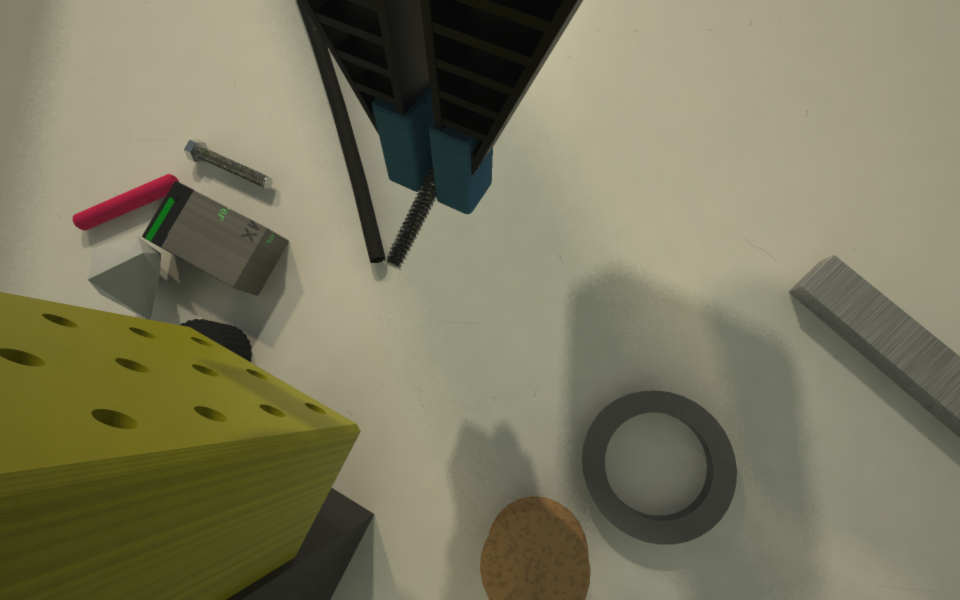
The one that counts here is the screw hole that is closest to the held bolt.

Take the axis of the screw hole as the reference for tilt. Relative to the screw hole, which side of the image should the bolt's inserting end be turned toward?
Left
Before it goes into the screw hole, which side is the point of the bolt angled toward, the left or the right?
It's angled toward the right.
